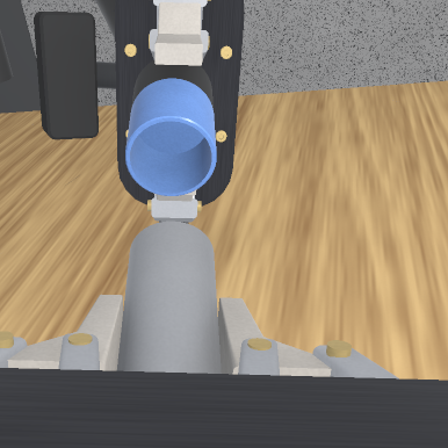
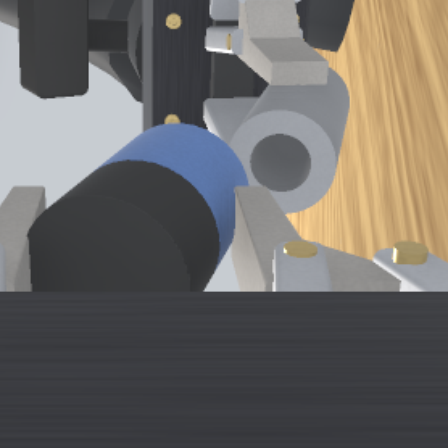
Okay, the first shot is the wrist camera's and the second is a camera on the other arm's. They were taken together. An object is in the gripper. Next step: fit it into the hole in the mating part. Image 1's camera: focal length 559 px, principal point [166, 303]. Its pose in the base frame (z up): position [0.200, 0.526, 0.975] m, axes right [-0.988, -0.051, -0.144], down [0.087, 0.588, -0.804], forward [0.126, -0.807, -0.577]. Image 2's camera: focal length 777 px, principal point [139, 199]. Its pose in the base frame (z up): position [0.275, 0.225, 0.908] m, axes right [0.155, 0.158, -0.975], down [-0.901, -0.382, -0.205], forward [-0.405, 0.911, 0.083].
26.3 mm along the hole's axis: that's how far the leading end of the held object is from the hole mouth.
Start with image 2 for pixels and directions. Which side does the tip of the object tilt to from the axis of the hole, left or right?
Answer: Right
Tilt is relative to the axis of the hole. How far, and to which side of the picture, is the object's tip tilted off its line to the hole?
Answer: 2° to the right
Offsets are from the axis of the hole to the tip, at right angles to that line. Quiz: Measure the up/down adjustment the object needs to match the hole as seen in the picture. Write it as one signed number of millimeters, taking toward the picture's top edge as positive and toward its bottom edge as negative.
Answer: +1.0 mm
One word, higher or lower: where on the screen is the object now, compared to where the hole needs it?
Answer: lower
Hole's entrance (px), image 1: [170, 159]
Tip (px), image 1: [171, 255]
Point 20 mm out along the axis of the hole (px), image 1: [169, 199]
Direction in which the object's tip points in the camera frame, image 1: [0.02, -0.70, 0.72]
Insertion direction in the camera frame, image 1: [0.02, -0.72, 0.69]
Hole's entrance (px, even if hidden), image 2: [181, 190]
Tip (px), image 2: [280, 163]
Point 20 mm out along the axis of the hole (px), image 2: [207, 160]
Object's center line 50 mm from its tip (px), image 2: [303, 109]
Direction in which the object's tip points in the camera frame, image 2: [-0.29, 0.34, -0.89]
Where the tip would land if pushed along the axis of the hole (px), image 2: [256, 204]
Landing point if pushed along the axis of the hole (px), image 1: [173, 200]
